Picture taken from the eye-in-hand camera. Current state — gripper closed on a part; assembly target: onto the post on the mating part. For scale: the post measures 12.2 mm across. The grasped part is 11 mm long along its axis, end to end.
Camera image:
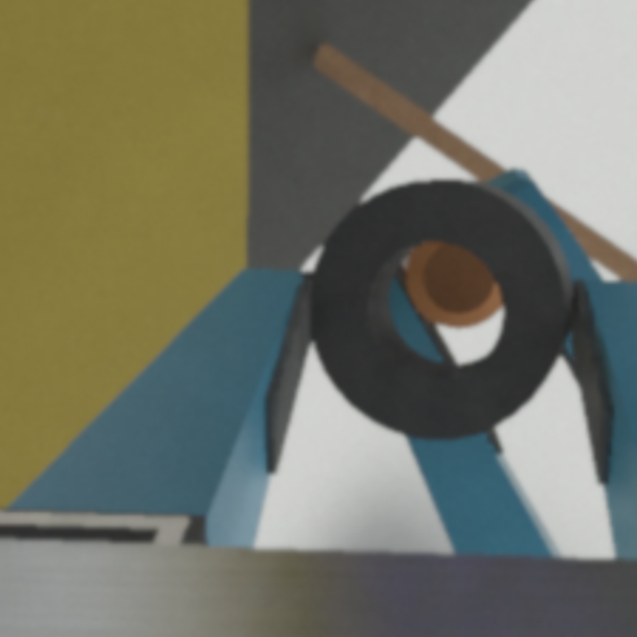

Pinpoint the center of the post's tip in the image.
[459, 277]
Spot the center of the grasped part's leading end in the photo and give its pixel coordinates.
[451, 300]
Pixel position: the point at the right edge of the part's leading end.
[573, 302]
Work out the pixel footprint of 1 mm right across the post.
8.8
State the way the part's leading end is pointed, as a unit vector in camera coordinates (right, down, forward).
[0.16, -0.04, 0.99]
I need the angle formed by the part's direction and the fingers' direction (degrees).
19°
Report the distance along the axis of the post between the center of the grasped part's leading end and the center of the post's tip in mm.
Unclear from nearly end-on: roughly 0 to 14 mm. A side view would settle it.
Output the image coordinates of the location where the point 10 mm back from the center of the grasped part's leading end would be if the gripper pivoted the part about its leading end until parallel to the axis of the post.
[451, 309]
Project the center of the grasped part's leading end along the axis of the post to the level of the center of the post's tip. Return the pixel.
[451, 295]
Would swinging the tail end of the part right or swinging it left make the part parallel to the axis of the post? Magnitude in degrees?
right, 10°
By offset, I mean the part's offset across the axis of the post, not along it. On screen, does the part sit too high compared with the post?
No
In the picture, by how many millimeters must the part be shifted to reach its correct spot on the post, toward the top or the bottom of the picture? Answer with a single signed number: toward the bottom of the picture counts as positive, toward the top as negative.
-2.0 mm
